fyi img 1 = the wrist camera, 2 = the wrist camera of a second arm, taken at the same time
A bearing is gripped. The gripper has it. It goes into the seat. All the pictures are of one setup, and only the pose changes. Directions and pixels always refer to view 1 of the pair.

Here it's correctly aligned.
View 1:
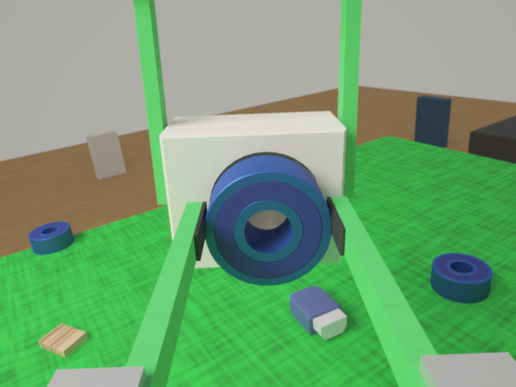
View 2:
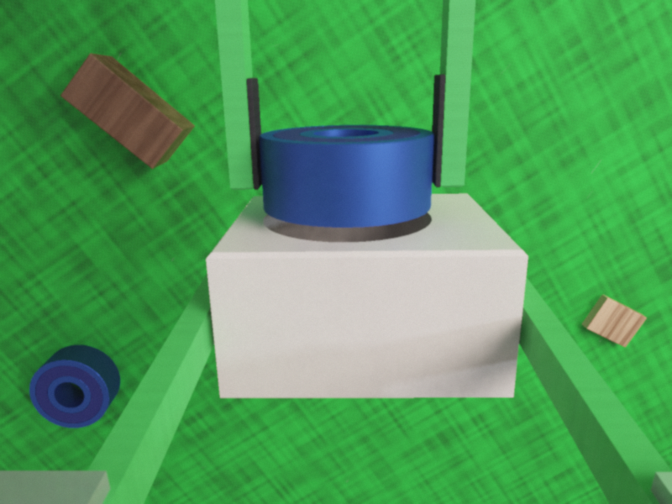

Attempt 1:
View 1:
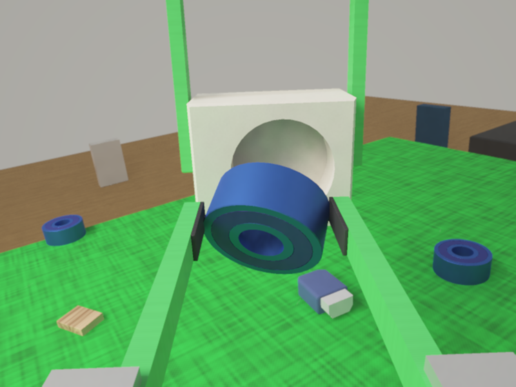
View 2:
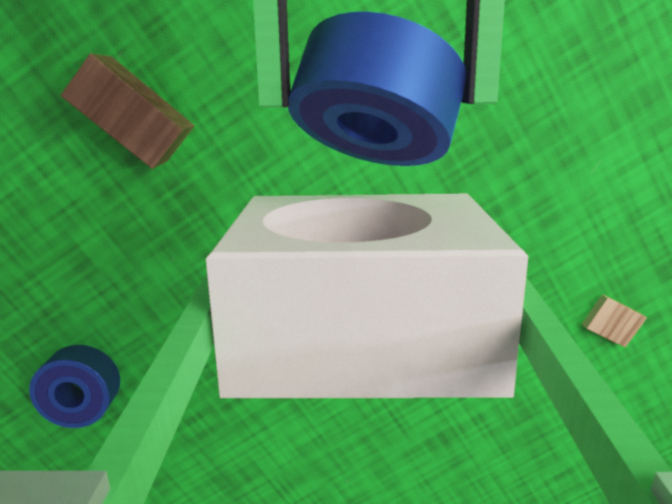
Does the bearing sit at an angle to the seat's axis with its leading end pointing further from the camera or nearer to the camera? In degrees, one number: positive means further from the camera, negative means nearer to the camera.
-28.8
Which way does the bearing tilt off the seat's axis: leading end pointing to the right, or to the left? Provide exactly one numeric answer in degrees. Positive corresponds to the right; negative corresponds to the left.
20.6
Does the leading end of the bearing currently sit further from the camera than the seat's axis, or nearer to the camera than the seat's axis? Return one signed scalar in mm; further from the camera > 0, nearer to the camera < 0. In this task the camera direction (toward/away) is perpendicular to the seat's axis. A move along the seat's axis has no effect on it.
5
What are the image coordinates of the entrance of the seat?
(282, 171)

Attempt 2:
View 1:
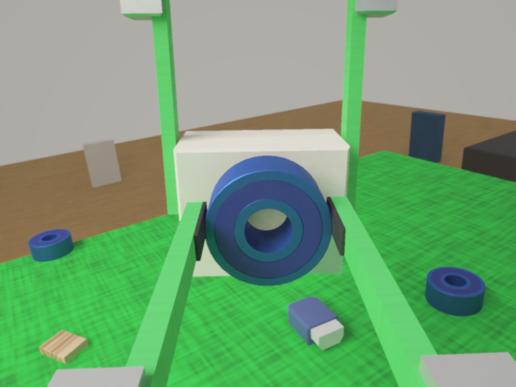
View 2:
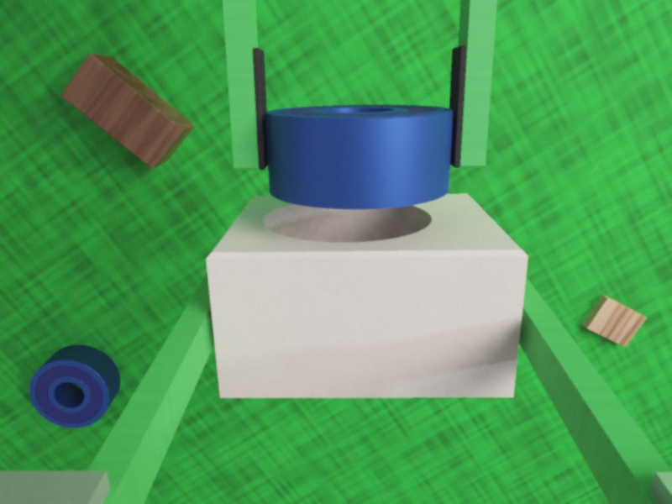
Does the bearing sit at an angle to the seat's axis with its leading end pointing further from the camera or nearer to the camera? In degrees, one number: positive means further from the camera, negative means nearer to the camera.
0.0
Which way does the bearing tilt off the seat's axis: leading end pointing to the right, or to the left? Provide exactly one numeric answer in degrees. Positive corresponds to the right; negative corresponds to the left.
0.0
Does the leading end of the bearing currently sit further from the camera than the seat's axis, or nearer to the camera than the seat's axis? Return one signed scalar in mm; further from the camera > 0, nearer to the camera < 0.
-8
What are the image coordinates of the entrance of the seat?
(272, 218)

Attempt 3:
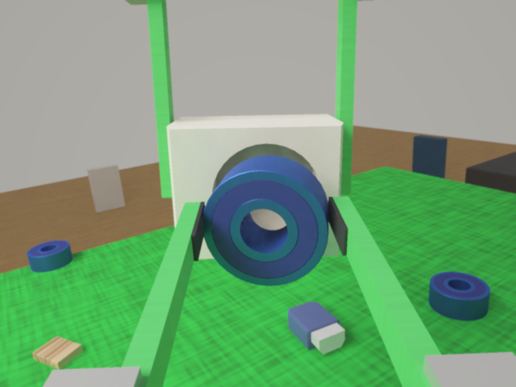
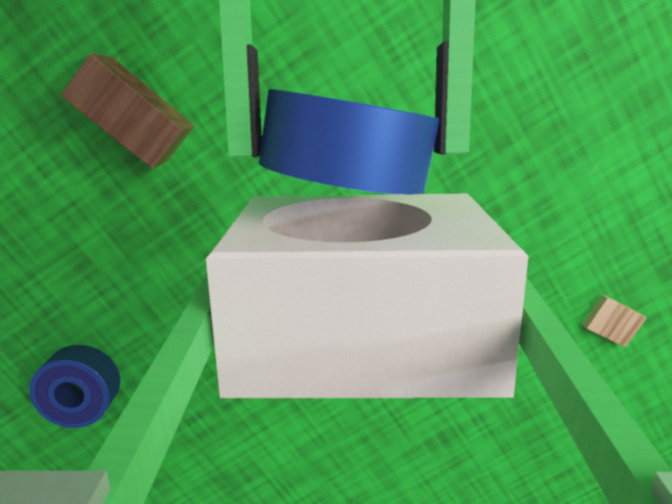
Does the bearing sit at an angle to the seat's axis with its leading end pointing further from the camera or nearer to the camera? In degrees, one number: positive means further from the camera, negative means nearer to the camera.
-3.0
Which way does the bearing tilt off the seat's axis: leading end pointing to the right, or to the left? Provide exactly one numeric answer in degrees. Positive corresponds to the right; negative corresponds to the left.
10.9
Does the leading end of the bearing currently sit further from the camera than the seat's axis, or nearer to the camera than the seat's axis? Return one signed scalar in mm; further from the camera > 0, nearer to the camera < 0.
2
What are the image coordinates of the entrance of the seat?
(266, 197)
